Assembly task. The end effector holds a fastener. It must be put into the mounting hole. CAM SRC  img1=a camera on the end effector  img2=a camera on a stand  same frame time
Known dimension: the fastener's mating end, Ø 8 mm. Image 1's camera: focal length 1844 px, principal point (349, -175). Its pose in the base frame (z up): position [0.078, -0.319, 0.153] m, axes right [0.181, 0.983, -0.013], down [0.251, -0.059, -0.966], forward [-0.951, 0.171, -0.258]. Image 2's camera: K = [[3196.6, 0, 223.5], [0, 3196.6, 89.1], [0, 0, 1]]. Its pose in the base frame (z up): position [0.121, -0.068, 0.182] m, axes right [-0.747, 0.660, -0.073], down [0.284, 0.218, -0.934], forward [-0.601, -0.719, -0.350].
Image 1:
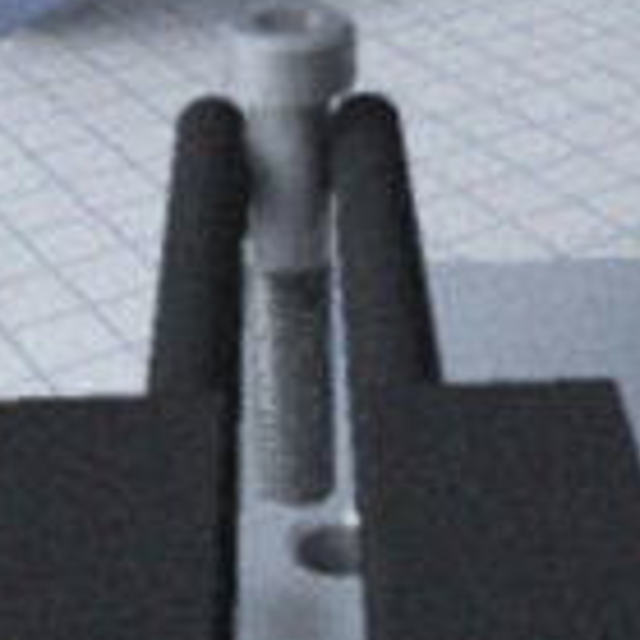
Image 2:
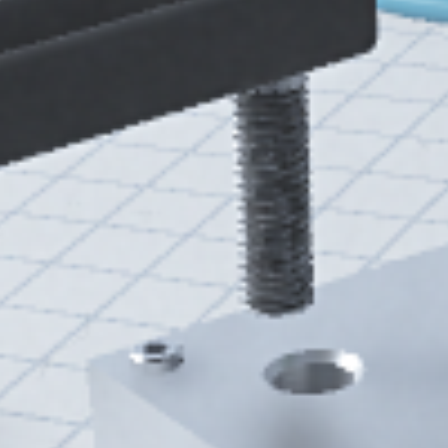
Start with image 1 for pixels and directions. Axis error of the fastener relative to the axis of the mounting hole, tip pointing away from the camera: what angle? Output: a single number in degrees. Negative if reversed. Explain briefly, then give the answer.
Tip at (295, 490)
30 mm back along its center line: (290, 200)
If it were straight, that would be at (289, 206)
The difference has a component of 6.1 px farther from the camera
At about 4.92 px/mm, that's 6.1 / 4.92 = 1.2 mm
Its top leans asin(1.2 / 30) = 2° that way, so its tip points closer to the camera
Answer: -2

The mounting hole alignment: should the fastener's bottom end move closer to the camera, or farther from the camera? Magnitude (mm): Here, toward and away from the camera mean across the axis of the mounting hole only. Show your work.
Image 1: tip at (295, 490), mounting hole at (339, 541)
Image 2: tip at (277, 303), mounting hole at (313, 371)
Let g be the gap along the axis, d the offset away from image 1's camera, and s the offset to the right in image 1
s ≈ -4.1 mm
In image 1 it looks 4.7 mm out along the axis: 0.81 g + 0.59 d + 0.01 s = 4.7
In image 2 it looks -3.3 mm across the axis (right is positive): 0.84 d + 0.54 s = -3.3
Solving: g = 6.8 mm, d = -1.3 mm
Answer: Farther, 1.3 mm

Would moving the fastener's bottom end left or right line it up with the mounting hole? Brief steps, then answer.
Tip at (295, 490), mounting hole at (339, 541)
Gap along the axis ≈ 6.8 mm
Pushed straight in, it lands at (297, 551)
Its miss has a component of 42.4 px left
Scale that way ≈ 10.24 px/mm
Offset = 42.4 / 10.24 = 4.1 mm
Answer: Right
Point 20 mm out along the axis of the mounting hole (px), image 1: (336, 359)
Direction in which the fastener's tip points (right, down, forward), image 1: [0.01, 0.98, 0.22]
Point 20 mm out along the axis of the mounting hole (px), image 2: (301, 193)
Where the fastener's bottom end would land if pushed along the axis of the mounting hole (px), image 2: (281, 362)
